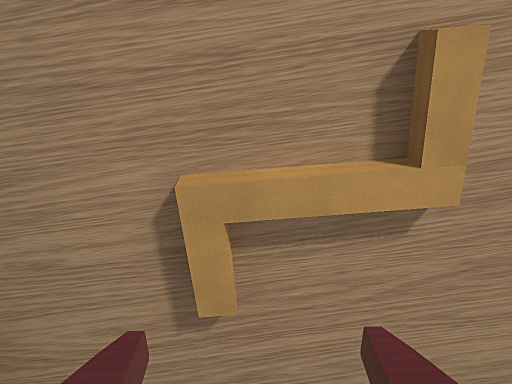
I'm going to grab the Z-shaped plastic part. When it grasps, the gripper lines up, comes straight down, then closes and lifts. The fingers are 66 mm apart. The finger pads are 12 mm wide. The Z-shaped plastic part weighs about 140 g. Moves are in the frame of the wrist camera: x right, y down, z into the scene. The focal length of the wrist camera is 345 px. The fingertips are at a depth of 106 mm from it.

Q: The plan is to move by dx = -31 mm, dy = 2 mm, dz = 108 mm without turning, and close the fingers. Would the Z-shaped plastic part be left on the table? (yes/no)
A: yes

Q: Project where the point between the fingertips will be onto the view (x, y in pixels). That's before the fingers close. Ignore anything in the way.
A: [206, 269]
